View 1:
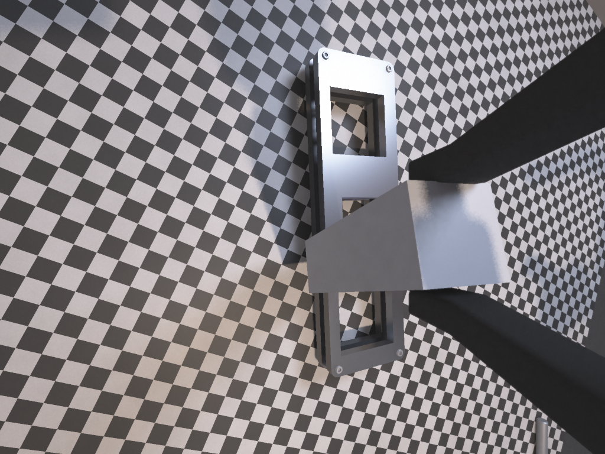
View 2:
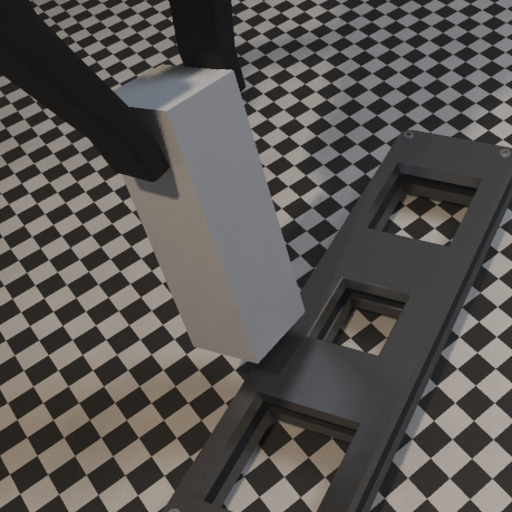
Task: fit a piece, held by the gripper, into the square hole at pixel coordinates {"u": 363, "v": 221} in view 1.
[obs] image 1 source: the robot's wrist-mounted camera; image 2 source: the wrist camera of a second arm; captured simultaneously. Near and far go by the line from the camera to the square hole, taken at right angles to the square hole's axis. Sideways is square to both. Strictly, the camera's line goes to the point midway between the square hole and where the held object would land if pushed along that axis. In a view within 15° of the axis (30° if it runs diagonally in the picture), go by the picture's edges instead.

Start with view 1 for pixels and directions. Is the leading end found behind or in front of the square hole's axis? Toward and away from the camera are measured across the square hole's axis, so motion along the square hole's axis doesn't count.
in front

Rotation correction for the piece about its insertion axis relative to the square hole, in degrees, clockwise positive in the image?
-3

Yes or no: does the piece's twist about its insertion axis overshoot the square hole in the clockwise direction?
Yes

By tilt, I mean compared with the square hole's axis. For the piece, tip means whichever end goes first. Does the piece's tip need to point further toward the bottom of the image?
No

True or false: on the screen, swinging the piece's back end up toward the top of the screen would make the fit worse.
True

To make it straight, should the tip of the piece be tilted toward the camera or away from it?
The tip should be tilted 8° toward the camera.

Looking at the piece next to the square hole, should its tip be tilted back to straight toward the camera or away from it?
Its tip should be tilted back toward the camera.
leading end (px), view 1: (331, 265)
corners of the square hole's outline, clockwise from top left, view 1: (342, 198), (380, 198), (382, 242), (344, 245)
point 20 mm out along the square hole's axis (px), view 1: (381, 220)
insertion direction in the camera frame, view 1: [-0.40, 0.00, 0.91]
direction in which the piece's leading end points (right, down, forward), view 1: [-0.28, 0.21, 0.94]
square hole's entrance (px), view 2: (359, 314)
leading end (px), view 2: (250, 328)
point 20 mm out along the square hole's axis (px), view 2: (350, 285)
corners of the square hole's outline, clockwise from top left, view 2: (342, 277), (409, 293), (378, 354), (308, 335)
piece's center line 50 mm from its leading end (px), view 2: (214, 227)
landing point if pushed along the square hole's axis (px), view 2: (258, 345)
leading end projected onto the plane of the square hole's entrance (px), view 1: (322, 263)
